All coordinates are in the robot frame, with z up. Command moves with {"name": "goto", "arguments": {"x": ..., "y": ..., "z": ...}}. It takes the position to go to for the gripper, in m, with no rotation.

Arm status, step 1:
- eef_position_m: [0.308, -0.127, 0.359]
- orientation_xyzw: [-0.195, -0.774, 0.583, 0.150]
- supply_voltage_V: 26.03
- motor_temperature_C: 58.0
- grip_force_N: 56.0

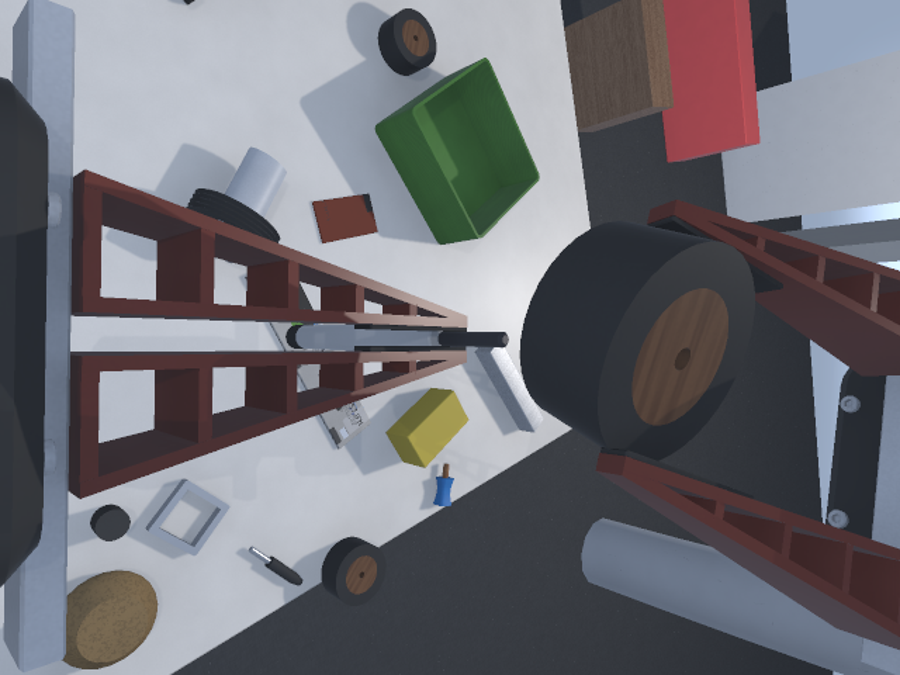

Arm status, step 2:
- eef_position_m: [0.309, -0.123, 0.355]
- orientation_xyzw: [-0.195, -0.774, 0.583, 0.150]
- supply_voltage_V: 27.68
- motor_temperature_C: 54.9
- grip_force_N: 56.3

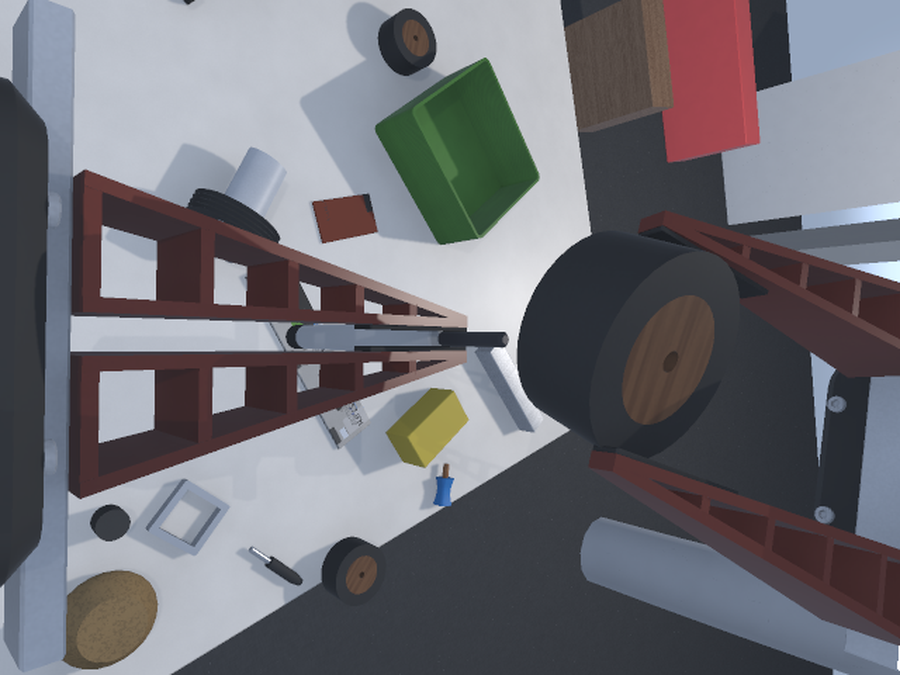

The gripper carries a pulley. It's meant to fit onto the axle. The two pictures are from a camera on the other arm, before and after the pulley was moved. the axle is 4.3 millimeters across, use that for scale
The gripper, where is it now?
[0.309, -0.123, 0.355]
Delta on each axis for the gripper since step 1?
[0.001, 0.004, -0.004]
